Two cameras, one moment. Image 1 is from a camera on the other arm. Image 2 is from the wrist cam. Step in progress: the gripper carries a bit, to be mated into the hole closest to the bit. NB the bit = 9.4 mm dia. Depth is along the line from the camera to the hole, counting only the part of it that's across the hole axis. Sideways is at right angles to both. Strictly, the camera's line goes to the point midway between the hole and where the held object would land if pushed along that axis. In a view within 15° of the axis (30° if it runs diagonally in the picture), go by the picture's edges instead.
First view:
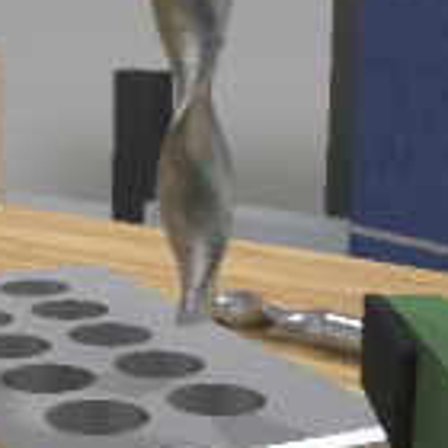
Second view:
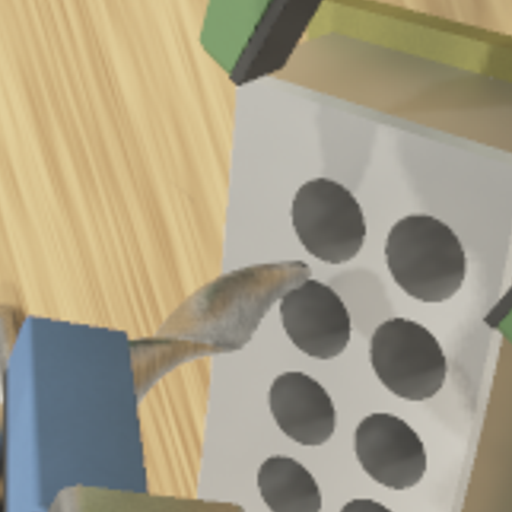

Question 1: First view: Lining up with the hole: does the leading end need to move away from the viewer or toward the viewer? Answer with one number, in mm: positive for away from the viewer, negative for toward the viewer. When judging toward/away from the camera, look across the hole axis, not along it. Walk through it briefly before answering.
The first view: leading end at (198, 316), hole at (215, 399)
The second view: leading end at (284, 276), hole at (327, 221)
Let g be the gap along the axis, d the offset away from the first view's camera, and s the offset to the right in the first view
s ≈ -2.4 mm
In the first view it looks 9.9 mm out along the axis: 0.95 g + 0.32 d = 9.9
In the second view it looks 8.4 mm out along the axis: 0.64 g + 0.73 d + 0.24 s = 8.4
Solving: g = 8.9 mm, d = 4.5 mm
Answer: -4.5
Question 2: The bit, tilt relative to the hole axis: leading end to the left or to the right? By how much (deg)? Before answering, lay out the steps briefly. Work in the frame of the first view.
Leading end at (198, 316)
30 mm back along its center line: (192, 65)
If it were straight, that would be at (205, 65)
The difference has a component of 12.7 px to the left
At about 8.69 px/mm, that's 12.7 / 8.69 = 1.5 mm
Its rear end leans asin(1.5 / 30) = 3° that way, so its leading end points to the right
Answer: right, 3°
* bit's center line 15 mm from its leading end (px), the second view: (215, 322)
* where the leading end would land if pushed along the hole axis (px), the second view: (322, 254)
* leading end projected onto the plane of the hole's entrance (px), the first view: (196, 386)
